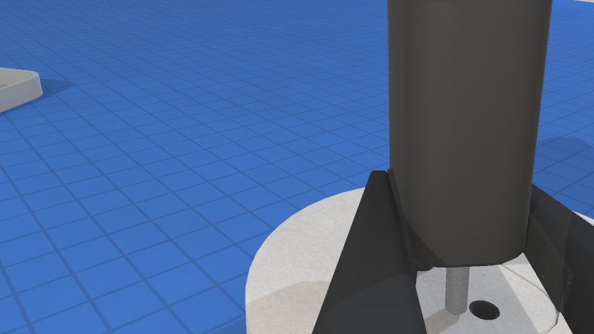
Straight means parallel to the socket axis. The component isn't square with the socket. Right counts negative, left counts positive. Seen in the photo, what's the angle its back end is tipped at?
5°
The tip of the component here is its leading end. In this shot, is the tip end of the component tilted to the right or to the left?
It's tilted to the right.
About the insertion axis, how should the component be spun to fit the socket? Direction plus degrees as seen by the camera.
CCW 35°
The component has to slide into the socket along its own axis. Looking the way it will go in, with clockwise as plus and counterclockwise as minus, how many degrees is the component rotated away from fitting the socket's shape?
+35°
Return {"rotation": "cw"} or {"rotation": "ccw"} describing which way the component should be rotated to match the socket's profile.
{"rotation": "ccw"}
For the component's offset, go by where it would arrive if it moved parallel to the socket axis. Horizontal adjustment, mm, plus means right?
0.9 mm
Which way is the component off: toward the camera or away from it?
Away from the camera, 0.6 mm.
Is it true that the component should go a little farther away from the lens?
No
